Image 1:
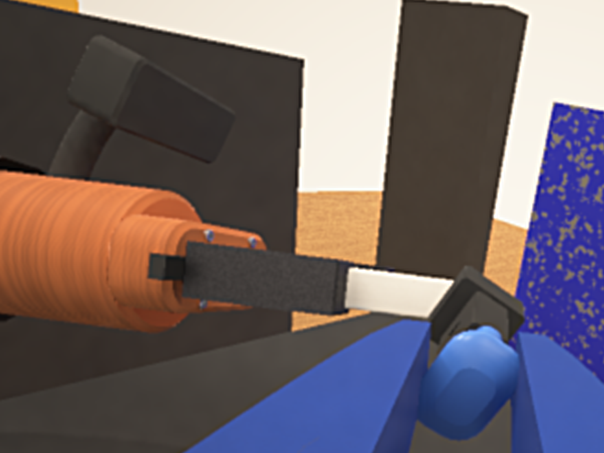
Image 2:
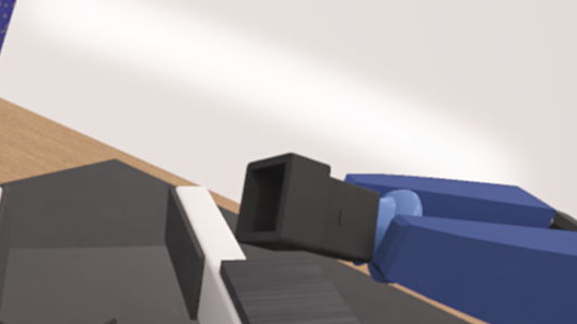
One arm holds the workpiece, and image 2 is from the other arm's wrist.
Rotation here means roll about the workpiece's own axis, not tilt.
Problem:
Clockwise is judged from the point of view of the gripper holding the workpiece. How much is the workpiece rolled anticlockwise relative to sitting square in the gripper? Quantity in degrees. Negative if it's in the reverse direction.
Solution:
-29
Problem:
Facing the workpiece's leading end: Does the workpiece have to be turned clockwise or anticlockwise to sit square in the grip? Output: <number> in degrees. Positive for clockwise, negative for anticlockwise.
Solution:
29
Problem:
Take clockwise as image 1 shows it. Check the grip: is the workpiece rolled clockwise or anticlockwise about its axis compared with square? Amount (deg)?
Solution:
29 deg clockwise
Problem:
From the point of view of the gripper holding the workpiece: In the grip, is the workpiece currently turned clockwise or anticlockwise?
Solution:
Clockwise
